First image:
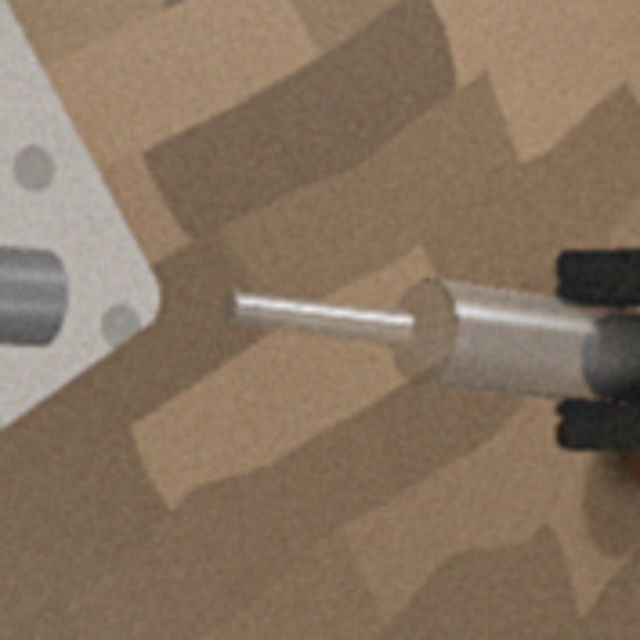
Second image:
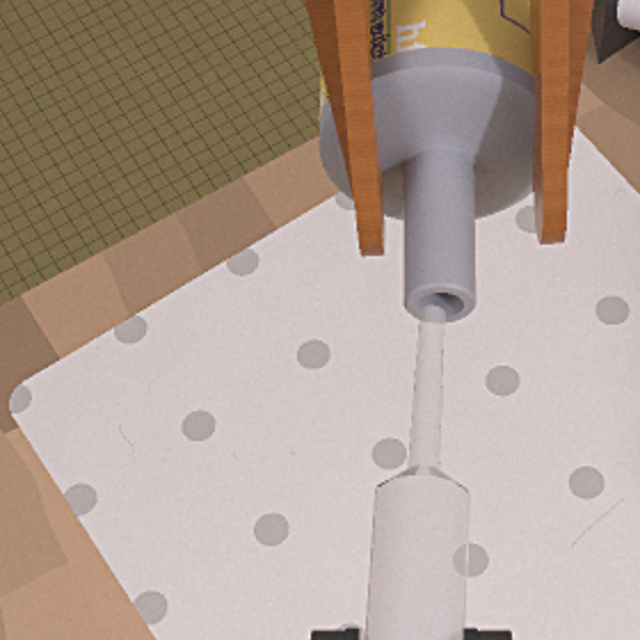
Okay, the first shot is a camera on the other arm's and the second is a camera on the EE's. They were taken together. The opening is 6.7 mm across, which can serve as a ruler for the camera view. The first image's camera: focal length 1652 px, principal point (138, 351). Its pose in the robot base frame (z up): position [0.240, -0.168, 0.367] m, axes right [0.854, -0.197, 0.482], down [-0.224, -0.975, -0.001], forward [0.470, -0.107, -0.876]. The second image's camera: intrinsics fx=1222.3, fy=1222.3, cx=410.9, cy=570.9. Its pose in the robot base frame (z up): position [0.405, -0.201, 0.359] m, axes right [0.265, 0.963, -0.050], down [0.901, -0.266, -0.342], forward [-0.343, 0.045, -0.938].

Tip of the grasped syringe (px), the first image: (229, 306)
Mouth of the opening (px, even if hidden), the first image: (48, 298)
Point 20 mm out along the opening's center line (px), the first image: (212, 309)
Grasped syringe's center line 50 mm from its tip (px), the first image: (601, 354)
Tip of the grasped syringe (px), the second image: (432, 312)
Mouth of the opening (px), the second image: (440, 305)
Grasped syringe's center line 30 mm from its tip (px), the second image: (420, 540)
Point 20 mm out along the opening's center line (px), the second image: (441, 435)
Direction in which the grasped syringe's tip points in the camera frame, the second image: [0.05, -0.94, 0.33]
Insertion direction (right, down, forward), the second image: [0.00, -0.94, 0.33]
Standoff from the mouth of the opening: 11.4 mm
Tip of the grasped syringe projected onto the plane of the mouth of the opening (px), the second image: (431, 233)
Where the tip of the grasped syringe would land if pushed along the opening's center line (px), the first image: (127, 299)
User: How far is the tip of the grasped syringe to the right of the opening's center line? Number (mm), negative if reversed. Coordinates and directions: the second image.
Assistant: -1.0
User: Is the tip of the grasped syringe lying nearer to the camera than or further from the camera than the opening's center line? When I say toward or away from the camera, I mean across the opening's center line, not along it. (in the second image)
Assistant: Nearer
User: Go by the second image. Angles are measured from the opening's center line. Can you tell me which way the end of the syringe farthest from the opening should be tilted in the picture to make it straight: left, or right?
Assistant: Right
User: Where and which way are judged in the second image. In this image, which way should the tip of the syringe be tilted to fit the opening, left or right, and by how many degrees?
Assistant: Left, 3 degrees
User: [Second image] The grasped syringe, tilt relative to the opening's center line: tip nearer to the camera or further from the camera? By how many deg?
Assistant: 0 degrees
